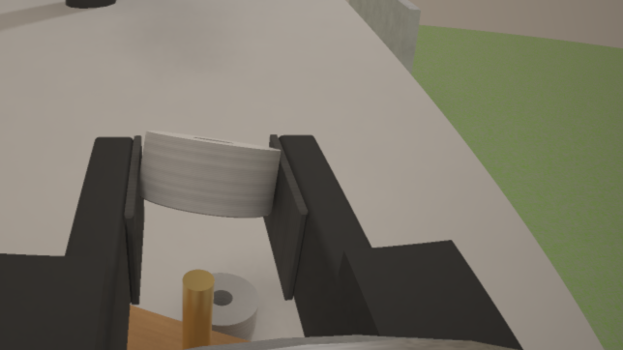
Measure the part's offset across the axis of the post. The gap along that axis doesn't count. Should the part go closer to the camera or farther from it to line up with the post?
Farther
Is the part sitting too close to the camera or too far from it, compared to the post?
Too close
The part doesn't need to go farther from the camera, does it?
Yes, it does.
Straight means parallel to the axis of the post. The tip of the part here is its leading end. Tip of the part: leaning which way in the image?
Left
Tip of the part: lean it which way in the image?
Right
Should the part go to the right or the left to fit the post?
It should go to the left.
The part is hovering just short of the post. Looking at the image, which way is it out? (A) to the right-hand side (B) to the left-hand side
A
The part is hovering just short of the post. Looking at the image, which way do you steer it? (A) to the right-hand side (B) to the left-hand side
B
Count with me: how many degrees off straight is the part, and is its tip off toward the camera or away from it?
25.7 degrees, toward the camera.
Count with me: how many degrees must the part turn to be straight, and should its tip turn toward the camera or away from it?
25.7 degrees, away from the camera.
